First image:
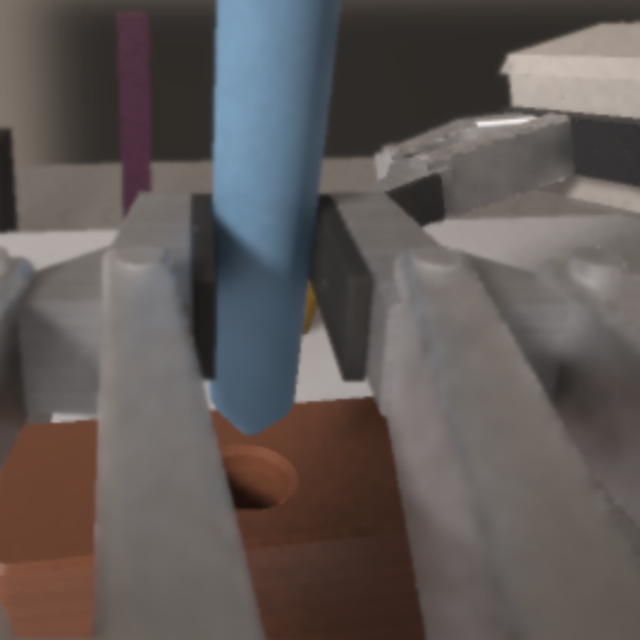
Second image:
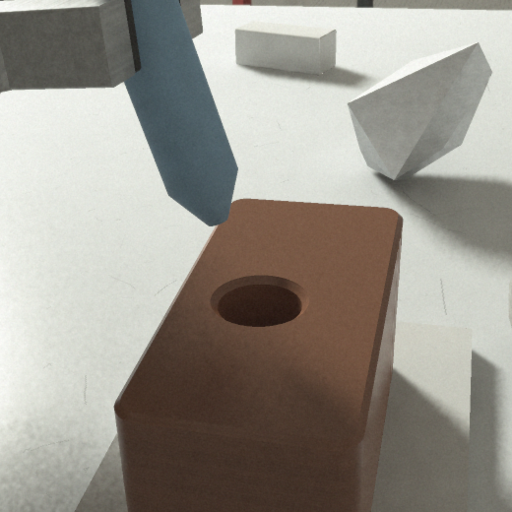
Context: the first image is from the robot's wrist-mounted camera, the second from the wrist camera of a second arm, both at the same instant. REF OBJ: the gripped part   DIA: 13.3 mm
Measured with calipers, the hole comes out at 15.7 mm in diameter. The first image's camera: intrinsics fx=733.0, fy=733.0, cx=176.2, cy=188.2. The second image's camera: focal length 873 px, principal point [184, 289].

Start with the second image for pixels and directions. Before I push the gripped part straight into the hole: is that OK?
No. Tilt the gripped part's top 17° right and 7° toward the camera, pivoting on its bottom. Shift the gripped part 7.1 mm right and 3.2 mm toward the camera. Then push it straight in.
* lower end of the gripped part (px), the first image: [249, 425]
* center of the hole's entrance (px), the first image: [245, 475]
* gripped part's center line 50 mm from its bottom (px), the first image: [267, 157]
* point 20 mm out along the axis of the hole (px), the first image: [247, 372]
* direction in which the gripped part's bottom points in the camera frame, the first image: [0.01, 0.84, 0.55]
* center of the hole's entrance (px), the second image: [259, 299]
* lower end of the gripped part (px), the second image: [217, 221]
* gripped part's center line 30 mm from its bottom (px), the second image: [158, 61]
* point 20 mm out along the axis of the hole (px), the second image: [257, 201]
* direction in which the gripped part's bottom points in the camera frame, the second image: [0.35, 0.87, 0.36]
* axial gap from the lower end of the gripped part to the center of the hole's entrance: 14.9 mm
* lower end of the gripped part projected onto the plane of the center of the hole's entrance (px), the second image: [221, 292]
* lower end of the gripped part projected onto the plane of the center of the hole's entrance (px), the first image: [248, 504]
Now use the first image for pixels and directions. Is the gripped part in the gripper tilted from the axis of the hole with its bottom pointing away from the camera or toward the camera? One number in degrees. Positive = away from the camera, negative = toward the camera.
18
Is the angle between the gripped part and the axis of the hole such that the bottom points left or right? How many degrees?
left, 2°
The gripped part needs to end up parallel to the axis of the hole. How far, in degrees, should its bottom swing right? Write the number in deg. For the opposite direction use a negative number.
2
